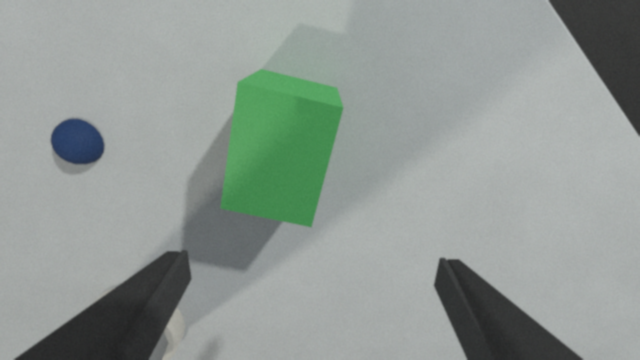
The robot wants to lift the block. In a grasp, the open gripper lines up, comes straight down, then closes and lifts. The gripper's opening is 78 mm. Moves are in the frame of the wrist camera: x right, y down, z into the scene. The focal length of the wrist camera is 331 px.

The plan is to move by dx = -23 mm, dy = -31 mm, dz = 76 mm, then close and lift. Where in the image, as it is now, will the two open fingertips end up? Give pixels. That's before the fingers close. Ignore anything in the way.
(203, 171) and (346, 175)

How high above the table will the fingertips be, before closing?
78 mm

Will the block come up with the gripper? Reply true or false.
false
